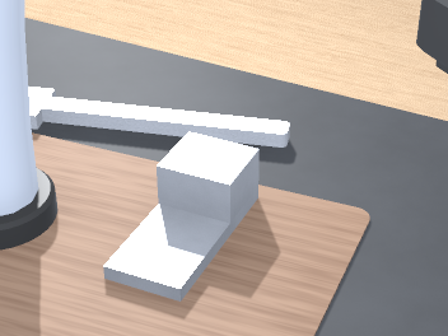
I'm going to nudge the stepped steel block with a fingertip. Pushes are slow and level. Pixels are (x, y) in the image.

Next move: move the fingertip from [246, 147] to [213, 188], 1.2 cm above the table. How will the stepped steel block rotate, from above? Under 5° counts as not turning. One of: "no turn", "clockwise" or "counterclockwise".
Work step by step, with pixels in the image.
In the image, it goes mostly down.
The center of mass is at [198, 200]. Projected to the push's height, it's at [198, 206].
The push's line passes through the center of mass.
Pushing down, through the center of mass, slides it with almost no turn.
Answer: no turn
